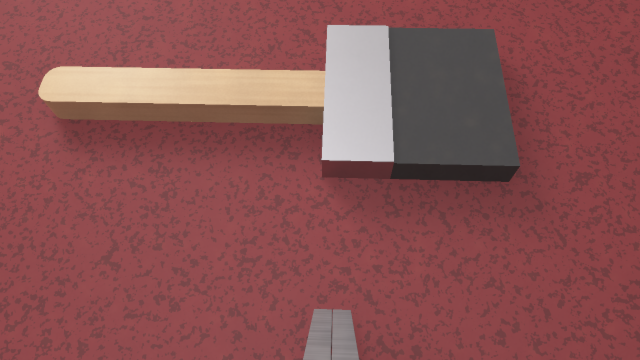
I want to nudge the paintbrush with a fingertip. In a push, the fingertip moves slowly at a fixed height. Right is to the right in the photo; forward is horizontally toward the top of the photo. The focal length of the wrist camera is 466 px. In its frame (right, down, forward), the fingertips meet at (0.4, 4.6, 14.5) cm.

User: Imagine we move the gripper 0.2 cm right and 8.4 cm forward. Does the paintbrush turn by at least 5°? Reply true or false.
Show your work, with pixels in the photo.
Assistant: The push goes from (332, 327) to (334, 108).
In the photo, it goes mostly up.
The center of mass is at (334, 97).
The push's line passes through the center of mass.
Pushing up, through the center of mass, slides it with almost no turn.
Answer: false
